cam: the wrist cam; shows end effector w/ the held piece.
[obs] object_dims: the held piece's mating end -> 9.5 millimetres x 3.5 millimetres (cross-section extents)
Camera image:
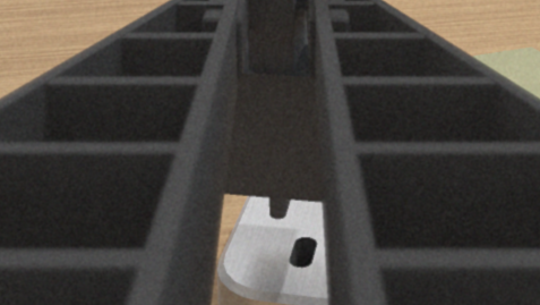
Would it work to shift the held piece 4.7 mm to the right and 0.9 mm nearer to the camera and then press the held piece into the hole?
Yes. It's already straight, so go ahead.

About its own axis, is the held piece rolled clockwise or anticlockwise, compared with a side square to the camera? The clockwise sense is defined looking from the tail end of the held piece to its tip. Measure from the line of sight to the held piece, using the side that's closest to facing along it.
clockwise
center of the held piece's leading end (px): (280, 207)
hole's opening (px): (303, 251)
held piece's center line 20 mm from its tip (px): (280, 118)
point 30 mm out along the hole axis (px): (304, 120)
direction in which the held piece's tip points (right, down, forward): [0.00, 0.95, 0.30]
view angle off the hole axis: 55.1 degrees
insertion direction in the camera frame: [0.00, 0.95, 0.30]

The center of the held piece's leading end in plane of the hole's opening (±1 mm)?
no
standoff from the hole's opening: 10.1 mm
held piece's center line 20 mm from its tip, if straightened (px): (280, 118)
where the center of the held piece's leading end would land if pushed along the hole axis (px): (280, 249)
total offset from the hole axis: 4.8 mm
